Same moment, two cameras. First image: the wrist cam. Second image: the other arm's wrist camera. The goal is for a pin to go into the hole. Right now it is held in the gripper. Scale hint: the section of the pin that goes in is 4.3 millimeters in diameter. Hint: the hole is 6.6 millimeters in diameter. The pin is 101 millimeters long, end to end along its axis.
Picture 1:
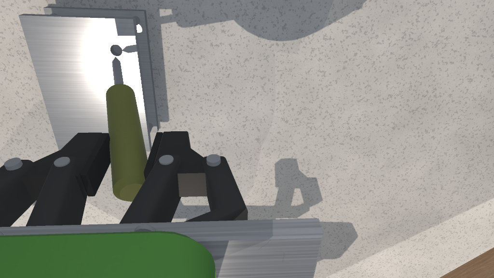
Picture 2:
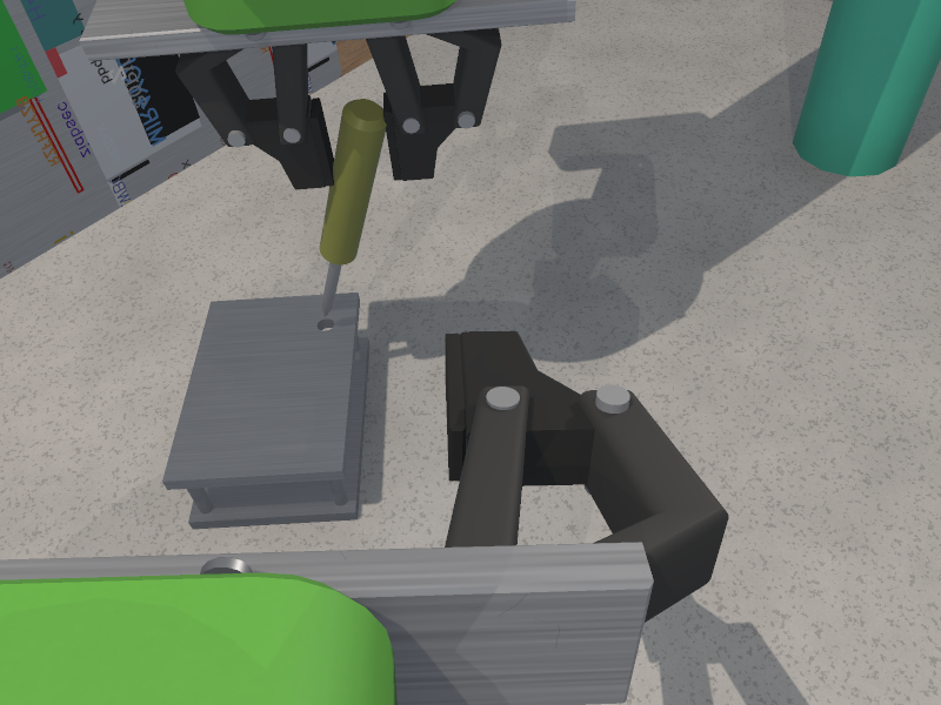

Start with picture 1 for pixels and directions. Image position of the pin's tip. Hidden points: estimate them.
(115, 57)

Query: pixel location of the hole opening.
(116, 50)

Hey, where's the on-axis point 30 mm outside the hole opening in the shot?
(97, 66)

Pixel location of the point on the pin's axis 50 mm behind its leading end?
(122, 107)

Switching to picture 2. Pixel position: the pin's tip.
(325, 315)

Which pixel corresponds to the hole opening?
(325, 324)

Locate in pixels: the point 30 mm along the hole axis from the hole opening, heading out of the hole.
(309, 266)

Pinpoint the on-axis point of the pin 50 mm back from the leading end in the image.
(342, 230)

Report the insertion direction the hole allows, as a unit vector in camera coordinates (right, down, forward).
[0.05, 0.67, 0.74]

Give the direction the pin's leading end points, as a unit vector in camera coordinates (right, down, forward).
[-0.26, 0.52, 0.81]

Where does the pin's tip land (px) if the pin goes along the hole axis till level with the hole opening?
(328, 328)

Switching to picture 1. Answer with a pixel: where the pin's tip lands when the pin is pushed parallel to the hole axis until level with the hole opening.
(119, 54)

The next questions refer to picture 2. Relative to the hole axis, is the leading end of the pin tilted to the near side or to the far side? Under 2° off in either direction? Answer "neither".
far side

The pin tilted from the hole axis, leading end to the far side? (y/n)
yes

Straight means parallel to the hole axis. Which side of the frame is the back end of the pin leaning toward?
Right

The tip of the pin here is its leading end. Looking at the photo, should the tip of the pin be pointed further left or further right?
It should be pointed further right.

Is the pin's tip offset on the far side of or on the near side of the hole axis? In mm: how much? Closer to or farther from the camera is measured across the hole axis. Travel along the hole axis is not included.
near side, 2 mm

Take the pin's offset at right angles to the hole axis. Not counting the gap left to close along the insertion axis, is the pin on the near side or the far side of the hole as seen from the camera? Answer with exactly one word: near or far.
near
